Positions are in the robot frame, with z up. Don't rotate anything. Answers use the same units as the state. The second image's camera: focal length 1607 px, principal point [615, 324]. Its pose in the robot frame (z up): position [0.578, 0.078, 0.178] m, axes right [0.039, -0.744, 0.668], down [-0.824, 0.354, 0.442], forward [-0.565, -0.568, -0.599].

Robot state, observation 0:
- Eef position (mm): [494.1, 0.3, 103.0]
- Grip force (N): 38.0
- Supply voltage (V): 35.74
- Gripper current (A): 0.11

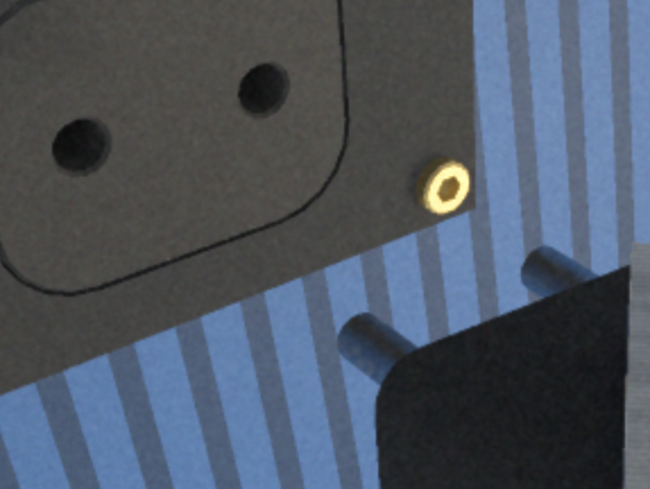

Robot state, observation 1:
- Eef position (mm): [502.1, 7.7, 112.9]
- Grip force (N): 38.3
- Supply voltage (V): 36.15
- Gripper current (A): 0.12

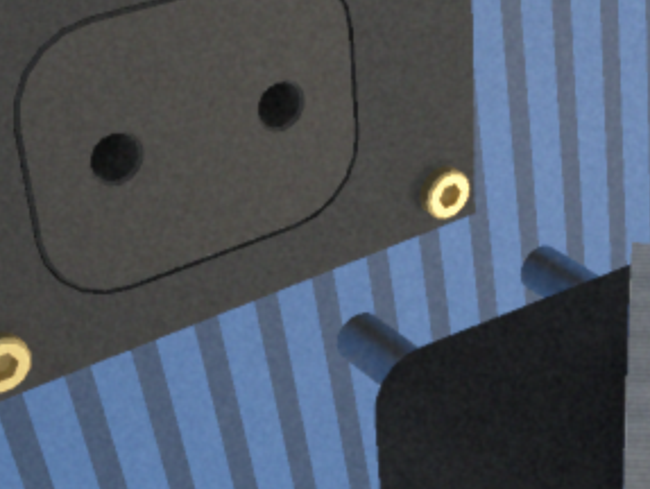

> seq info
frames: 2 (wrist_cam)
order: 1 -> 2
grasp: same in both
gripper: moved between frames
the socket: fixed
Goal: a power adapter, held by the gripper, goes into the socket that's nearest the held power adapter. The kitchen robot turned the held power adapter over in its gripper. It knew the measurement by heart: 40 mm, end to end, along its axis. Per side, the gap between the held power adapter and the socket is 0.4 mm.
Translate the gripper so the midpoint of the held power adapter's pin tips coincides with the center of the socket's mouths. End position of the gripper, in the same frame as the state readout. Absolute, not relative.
[500.9, 7.8, 70.8]
